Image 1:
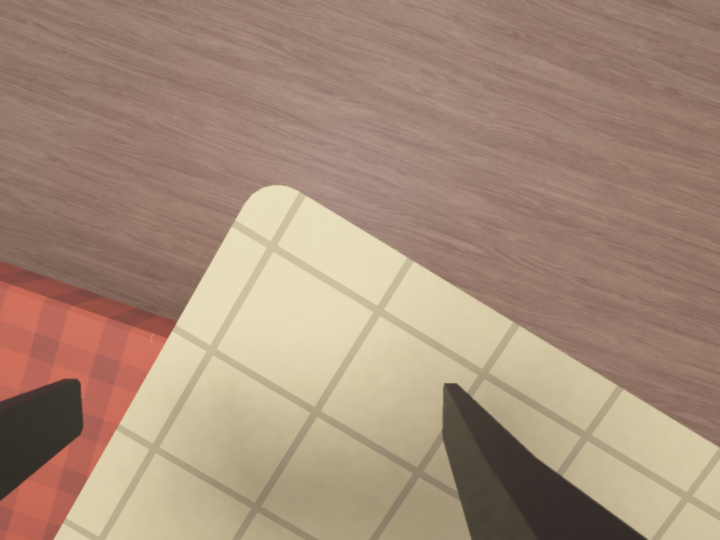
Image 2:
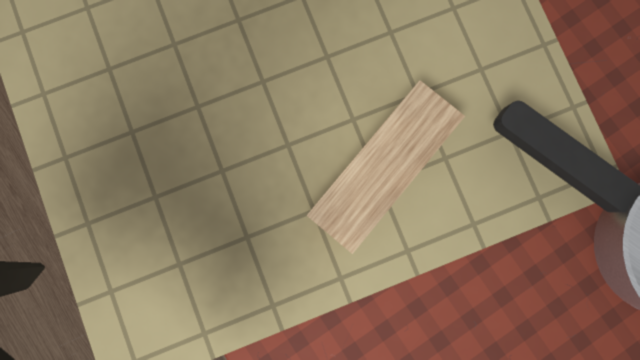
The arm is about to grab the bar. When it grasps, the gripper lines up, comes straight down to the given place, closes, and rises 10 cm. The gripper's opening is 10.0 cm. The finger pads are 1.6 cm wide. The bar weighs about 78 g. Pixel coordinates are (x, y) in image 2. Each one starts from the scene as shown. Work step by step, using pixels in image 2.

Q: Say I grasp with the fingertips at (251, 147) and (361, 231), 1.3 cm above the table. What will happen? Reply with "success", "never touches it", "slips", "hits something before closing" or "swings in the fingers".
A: Way in: a finger hits the bar at (371, 227).
Answer: hits something before closing

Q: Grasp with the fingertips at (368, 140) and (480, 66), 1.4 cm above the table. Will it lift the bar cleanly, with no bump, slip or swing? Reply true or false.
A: Way in: a finger hits the bar at (372, 147).
Answer: false
